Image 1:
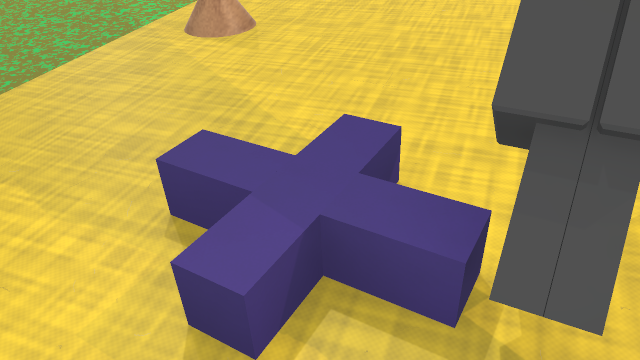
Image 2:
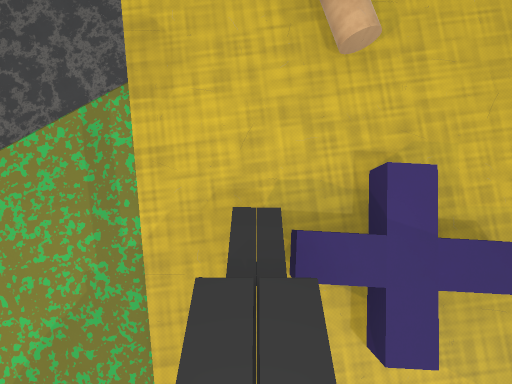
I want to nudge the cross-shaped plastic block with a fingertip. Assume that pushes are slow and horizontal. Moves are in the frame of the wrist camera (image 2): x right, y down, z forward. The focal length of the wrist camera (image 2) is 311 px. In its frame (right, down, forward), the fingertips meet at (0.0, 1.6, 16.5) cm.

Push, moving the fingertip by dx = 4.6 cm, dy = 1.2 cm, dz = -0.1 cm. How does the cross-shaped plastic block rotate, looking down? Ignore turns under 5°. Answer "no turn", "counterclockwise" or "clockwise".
no turn

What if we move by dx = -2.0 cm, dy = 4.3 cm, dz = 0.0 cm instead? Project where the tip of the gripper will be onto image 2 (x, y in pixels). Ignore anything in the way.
(219, 304)

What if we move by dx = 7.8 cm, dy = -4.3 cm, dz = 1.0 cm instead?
(396, 145)
